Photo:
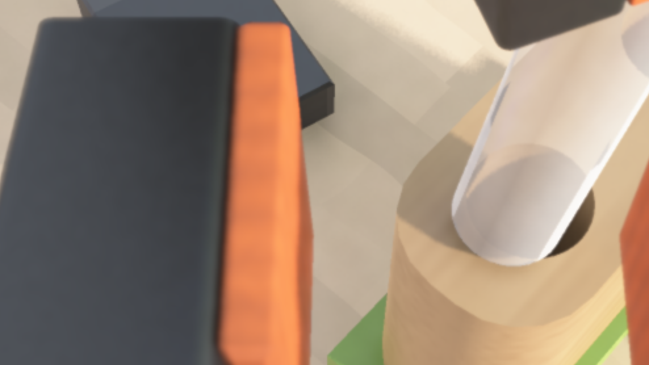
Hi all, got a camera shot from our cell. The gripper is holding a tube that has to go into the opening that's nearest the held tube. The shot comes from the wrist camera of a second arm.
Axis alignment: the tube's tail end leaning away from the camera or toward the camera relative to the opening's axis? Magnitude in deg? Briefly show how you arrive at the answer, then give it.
Tip at (504, 219)
30 mm back along its center line: (583, 64)
If it were straight, that would be at (548, 73)
The difference has a component of 20.5 px away from the camera
At about 9.31 px/mm, that's 20.5 / 9.31 = 2.2 mm
Its tail end leans asin(2.2 / 30) = 4° that way, so its tip points toward the camera
=> away, 4°
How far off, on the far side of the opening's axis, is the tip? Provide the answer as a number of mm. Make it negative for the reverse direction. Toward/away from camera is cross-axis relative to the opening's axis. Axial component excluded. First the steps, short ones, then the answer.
Tip at (504, 219), opening at (530, 199)
Gap along the axis ≈ 0.8 mm
Pushed straight in, it lands at (504, 222)
Its miss has a component of 29.5 px toward the camera
Scale that way ≈ 7.84 px/mm
Offset = 29.5 / 7.84 = 3.8 mm
=> -3.8
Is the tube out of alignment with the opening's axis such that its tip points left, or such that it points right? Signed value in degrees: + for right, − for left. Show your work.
Tip at (504, 219)
30 mm back along its center line: (583, 64)
If it were straight, that would be at (548, 73)
The difference has a component of 31.3 px right
At about 11.15 px/mm, that's 31.3 / 11.15 = 2.8 mm
Its tail end leans asin(2.8 / 30) = 5° that way, so its tip points left
=> -5
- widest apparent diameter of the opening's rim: 130 px
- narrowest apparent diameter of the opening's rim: 113 px
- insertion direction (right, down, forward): [-0.04, 0.41, 0.91]
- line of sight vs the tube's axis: 32°
